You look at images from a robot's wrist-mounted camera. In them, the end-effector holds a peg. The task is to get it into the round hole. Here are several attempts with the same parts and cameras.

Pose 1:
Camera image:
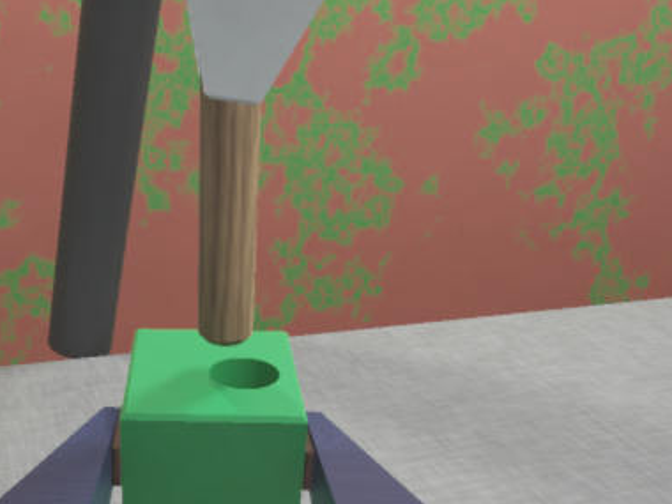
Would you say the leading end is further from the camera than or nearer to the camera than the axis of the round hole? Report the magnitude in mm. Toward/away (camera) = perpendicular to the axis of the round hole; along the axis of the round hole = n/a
2.1 mm further
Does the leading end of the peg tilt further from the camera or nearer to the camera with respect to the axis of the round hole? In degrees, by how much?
4° nearer
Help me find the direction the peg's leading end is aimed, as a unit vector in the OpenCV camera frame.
[-0.01, 0.92, 0.39]

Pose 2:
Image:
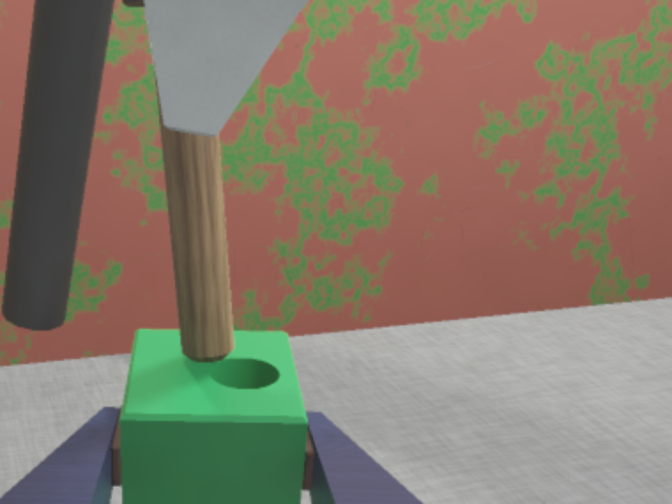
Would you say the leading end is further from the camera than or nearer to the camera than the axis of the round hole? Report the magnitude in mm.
5.2 mm further
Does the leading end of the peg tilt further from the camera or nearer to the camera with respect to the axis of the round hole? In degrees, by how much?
7° nearer
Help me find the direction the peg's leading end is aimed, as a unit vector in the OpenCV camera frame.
[0.09, 0.94, 0.34]

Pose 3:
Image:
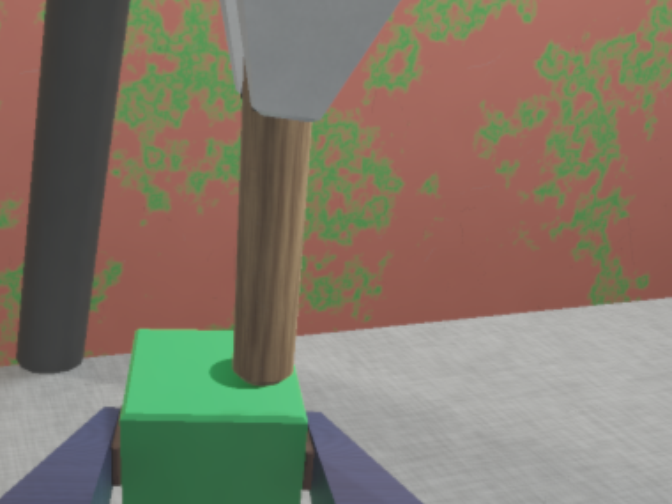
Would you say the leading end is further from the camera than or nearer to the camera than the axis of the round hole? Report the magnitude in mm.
14.7 mm nearer
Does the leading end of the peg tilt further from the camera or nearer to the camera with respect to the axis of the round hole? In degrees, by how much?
0°
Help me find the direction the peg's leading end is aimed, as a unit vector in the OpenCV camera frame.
[-0.01, 0.89, 0.46]

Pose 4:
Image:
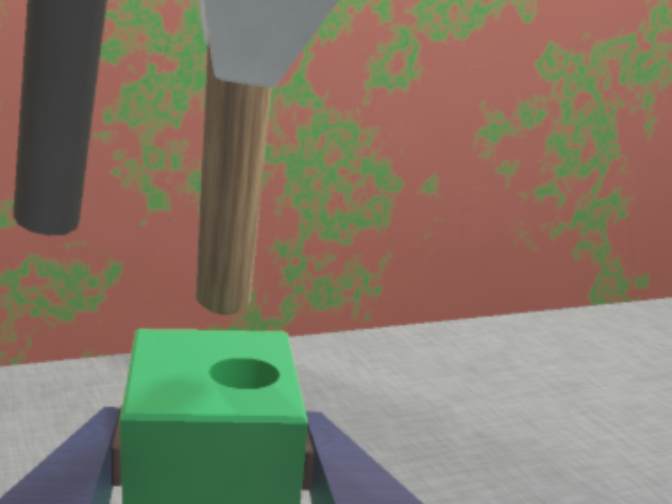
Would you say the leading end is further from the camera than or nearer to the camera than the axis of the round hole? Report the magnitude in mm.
4.2 mm further
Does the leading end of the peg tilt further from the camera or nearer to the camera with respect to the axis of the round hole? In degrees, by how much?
11° further
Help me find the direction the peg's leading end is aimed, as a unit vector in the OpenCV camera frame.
[-0.04, 0.78, 0.62]

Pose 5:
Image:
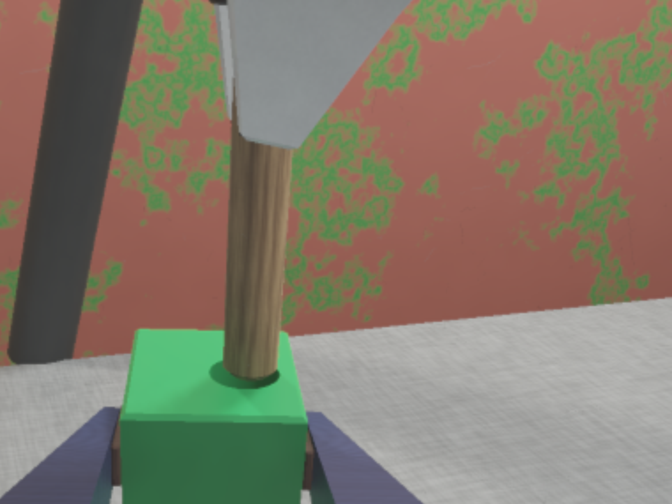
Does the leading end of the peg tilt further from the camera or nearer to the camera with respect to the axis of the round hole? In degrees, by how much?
0°
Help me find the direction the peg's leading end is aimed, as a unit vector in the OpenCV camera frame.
[-0.02, 0.89, 0.46]

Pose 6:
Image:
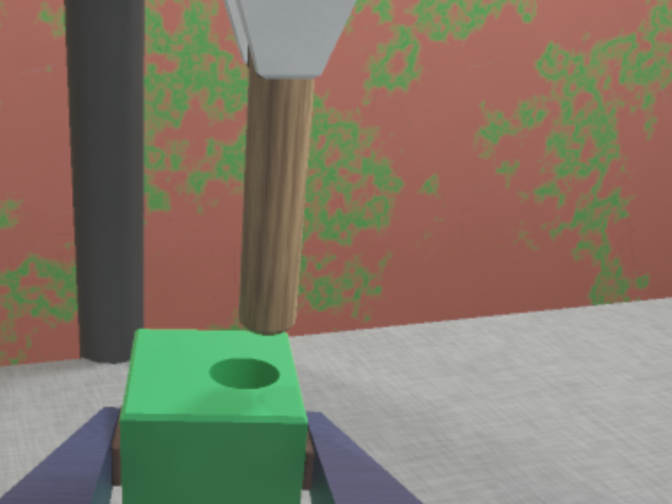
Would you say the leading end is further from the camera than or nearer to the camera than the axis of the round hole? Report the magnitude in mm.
1.7 mm nearer
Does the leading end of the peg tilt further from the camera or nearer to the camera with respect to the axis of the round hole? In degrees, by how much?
0°
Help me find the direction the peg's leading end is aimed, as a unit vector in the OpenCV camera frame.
[-0.01, 0.89, 0.46]

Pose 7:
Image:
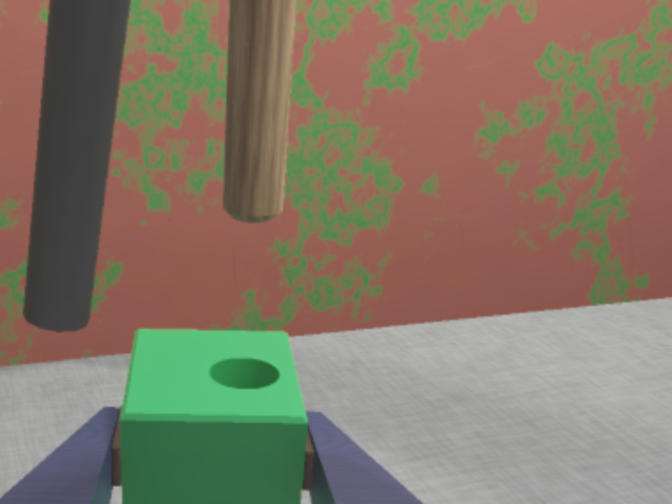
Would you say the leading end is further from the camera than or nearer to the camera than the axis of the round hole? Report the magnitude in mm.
0.0 mm
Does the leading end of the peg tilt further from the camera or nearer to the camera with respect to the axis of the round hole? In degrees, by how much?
0°
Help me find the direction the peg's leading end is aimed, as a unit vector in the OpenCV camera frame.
[-0.02, 0.89, 0.46]

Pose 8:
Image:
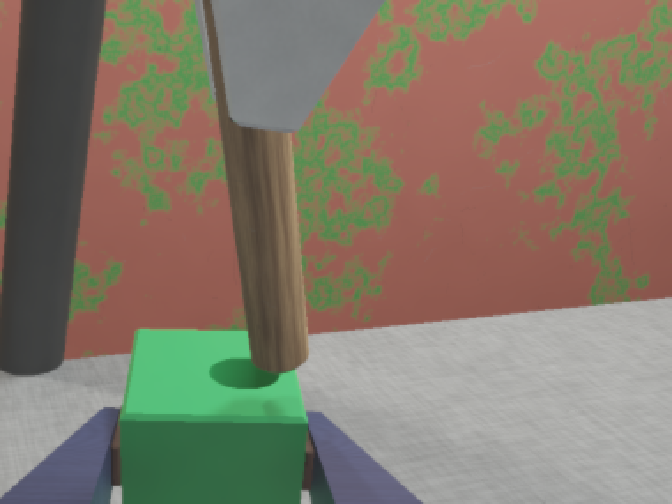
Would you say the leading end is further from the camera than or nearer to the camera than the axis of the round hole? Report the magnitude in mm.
7.8 mm nearer
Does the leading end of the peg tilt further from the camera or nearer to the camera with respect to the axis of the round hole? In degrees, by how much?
9° further
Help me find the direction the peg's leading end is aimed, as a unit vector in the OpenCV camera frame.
[0.15, 0.81, 0.57]
